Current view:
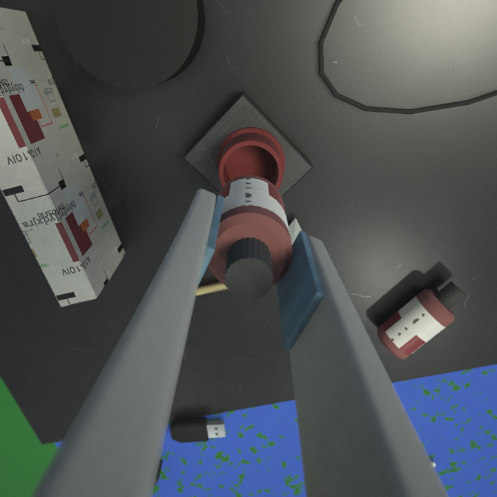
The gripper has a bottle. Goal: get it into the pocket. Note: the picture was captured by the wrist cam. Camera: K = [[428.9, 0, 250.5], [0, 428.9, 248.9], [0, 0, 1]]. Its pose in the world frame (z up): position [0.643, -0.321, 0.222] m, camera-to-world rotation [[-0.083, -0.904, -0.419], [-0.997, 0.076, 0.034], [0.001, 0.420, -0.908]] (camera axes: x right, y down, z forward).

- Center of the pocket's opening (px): (250, 173)
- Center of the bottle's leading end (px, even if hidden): (249, 206)
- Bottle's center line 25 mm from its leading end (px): (249, 234)
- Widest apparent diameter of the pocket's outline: 55 px
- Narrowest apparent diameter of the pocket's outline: 54 px
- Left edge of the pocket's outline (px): (223, 173)
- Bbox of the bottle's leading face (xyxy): [221, 179, 276, 231]
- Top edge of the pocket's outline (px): (250, 145)
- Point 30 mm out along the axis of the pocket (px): (251, 193)
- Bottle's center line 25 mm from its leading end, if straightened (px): (249, 234)
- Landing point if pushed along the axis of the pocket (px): (249, 172)
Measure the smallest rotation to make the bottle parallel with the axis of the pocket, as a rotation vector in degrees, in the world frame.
[0, 0, 0]
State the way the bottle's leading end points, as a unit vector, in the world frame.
[0.00, 0.00, -1.00]
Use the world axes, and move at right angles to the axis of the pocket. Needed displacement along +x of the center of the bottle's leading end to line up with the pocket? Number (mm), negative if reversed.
0
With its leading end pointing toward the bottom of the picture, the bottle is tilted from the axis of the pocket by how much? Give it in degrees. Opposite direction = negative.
0
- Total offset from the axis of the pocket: 1 mm
